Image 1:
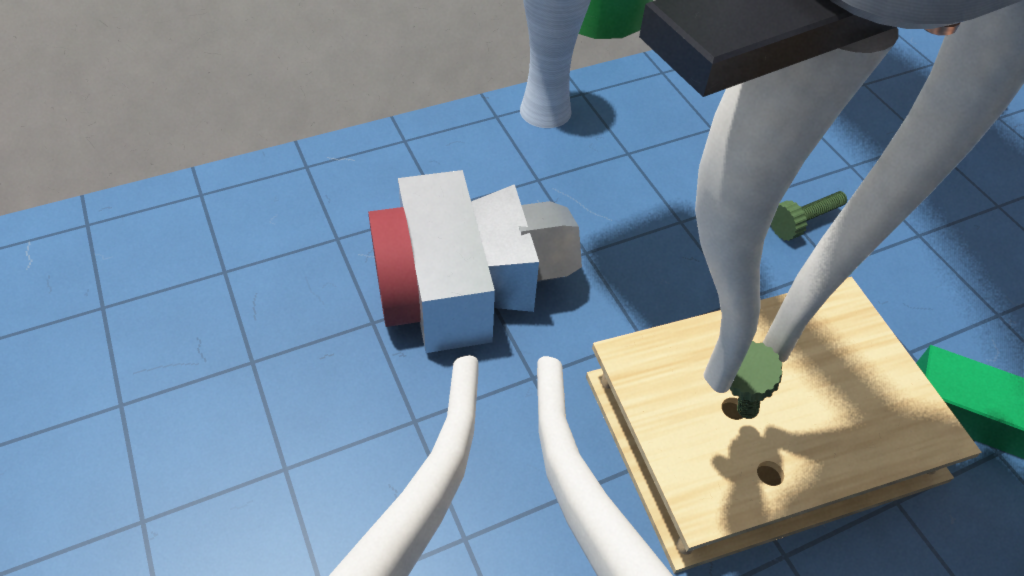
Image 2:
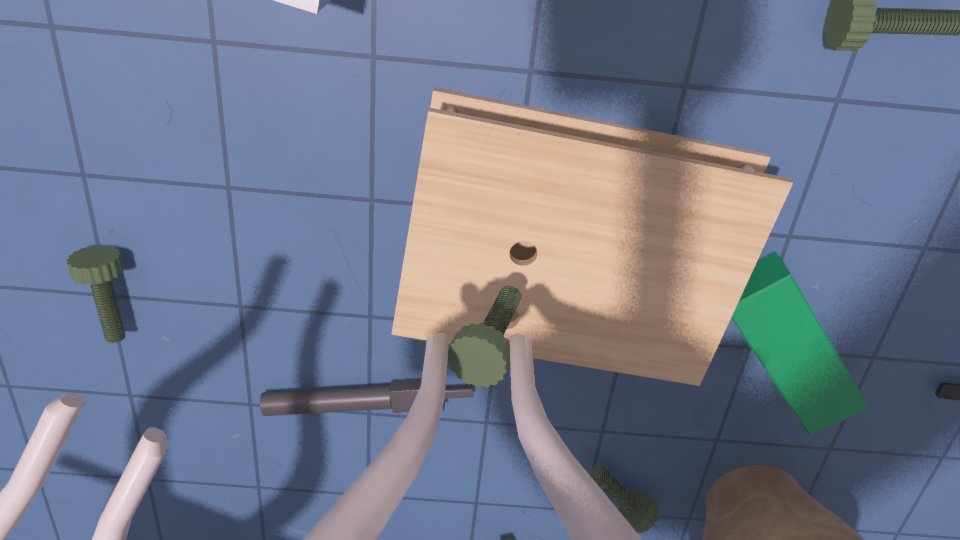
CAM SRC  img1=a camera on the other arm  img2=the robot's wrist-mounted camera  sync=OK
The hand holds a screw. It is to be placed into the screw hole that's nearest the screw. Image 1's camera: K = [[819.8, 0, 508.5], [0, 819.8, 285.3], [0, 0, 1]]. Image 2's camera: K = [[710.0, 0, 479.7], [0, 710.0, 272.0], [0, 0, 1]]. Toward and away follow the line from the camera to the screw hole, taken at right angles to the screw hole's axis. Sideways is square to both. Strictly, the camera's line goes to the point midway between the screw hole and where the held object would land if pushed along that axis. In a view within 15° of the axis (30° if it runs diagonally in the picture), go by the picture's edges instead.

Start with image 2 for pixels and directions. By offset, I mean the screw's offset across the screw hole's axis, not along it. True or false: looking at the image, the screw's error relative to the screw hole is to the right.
False
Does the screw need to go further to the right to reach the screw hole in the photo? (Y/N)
Y
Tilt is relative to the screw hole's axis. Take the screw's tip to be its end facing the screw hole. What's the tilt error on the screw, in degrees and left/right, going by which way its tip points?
16.9° right
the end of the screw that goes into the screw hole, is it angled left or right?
right
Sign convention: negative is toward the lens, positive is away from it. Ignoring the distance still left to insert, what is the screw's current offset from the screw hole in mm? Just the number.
5.6
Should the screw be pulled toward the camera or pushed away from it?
pulled
